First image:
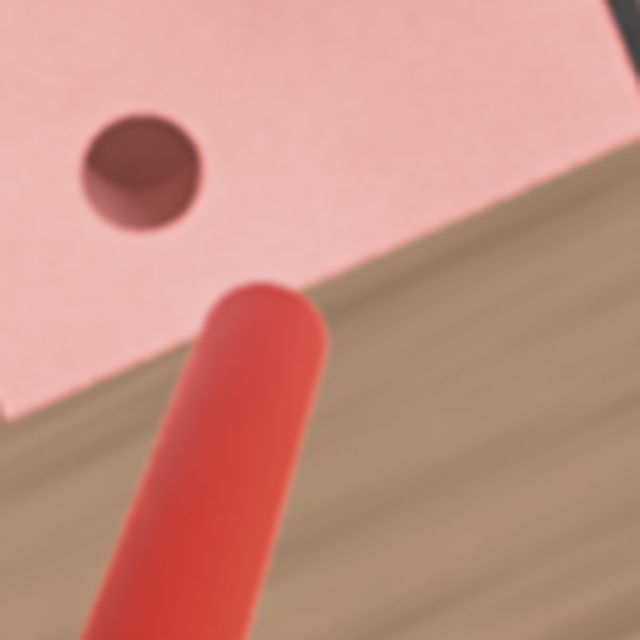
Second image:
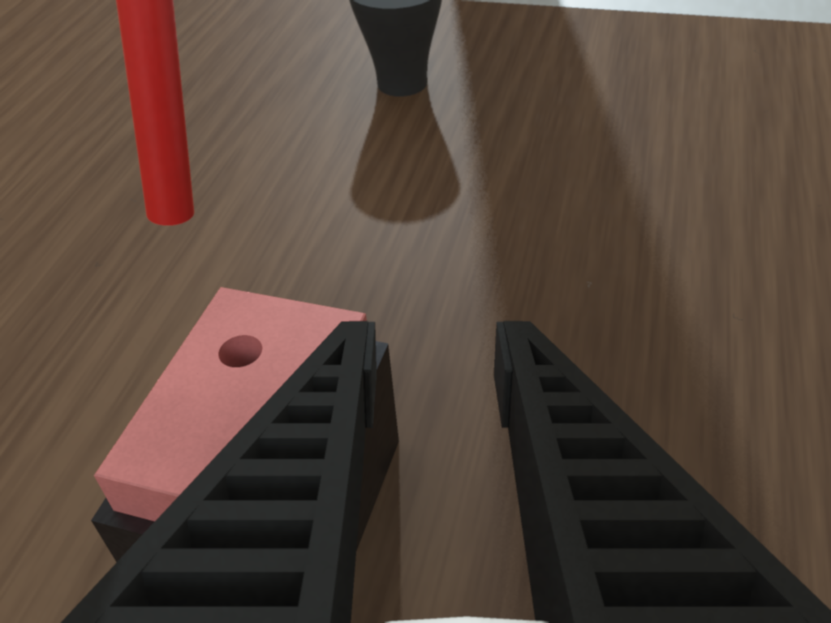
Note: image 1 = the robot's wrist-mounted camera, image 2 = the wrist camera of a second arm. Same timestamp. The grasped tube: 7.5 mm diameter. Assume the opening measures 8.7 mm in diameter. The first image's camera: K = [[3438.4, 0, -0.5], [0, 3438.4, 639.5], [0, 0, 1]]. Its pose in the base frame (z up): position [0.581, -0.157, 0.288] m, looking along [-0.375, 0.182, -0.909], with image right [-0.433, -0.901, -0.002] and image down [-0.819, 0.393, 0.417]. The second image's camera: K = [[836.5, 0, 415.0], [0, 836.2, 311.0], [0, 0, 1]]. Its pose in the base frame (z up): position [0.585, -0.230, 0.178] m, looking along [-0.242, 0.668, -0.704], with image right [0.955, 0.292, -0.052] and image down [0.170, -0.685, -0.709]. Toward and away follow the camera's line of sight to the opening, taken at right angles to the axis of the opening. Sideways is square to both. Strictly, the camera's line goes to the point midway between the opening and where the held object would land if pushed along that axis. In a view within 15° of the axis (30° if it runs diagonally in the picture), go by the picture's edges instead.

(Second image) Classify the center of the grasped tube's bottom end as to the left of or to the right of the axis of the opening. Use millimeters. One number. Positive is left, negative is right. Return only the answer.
4.5

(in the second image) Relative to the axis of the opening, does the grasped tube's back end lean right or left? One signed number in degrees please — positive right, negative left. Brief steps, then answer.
Leading end at [170, 213]
30 mm back along its center line: [148, 27]
If it were straight, that would be at [113, 37]
The difference has a component of 36.5 px right
At about 7.51 px/mm, that's 36.5 / 7.51 = 4.9 mm
Its back end leans asin(4.9 / 30) = 9° that way, so its leading end points left
Answer: 9

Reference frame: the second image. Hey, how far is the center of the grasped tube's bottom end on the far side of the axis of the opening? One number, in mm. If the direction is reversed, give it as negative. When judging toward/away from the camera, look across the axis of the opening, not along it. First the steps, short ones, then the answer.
The second image: leading end at [170, 213], opening at [240, 351]
The first image: leading end at [262, 341], opening at [142, 173]
Let g be the gap along the axis, d the offset away from the second image's camera, and s the offset to the right in the second image
s ≈ -4.5 mm
In the second image it looks 24.4 mm out along the axis: 0.7 g + 0.71 d + 0.01 s = 24.4
In the first image it looks 5.9 mm across the axis (right is positive): -0.56 d - 0.83 s = 5.9
Solving: g = 38.8 mm, d = -3.9 mm
Answer: -3.9

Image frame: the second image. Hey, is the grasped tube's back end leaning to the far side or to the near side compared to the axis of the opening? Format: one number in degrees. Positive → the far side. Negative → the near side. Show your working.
If it were straight, the grasped tube would be seen about 55° from end-on
It's seen about 59° from end-on
Its back end leans 59 - 55 = 4° to the far side, so its leading end points to the near side
Answer: 4

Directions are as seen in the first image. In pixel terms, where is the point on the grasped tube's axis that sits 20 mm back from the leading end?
[223, 460]

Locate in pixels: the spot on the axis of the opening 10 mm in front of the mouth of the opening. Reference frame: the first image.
[147, 217]

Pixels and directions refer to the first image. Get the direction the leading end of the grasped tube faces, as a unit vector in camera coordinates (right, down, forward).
[0.17, -0.40, 0.90]

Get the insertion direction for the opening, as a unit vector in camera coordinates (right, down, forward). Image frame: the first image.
[0.00, -0.42, 0.91]

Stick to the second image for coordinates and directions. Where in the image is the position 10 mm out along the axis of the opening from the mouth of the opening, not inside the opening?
[229, 315]

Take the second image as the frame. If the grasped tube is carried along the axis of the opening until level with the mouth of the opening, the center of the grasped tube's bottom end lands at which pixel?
[222, 371]

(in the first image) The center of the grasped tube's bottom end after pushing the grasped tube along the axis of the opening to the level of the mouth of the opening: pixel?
[224, 152]

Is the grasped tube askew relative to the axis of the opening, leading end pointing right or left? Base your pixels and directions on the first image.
right

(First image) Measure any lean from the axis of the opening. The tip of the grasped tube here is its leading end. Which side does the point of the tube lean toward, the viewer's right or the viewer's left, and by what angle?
The viewer's right, 10°
